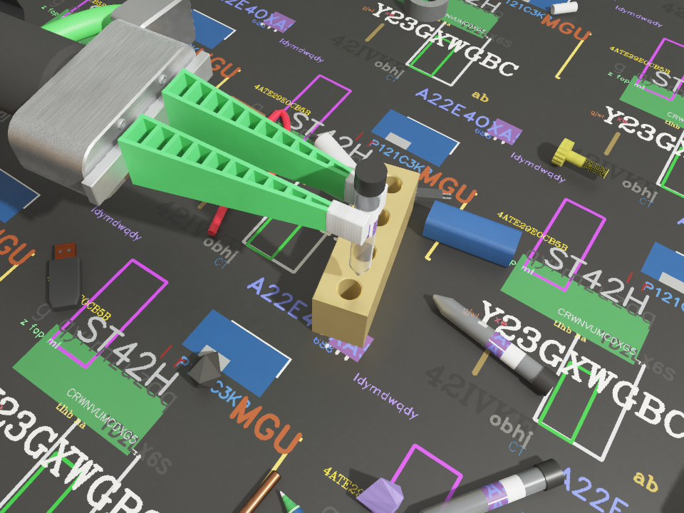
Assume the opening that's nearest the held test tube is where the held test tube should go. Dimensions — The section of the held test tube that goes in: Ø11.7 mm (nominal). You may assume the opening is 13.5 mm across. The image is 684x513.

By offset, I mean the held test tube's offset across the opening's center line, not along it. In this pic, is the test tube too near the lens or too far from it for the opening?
Too far

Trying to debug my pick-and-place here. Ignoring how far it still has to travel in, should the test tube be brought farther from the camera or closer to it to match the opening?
Closer

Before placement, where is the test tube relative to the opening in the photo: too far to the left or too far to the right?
It's too far to the right.
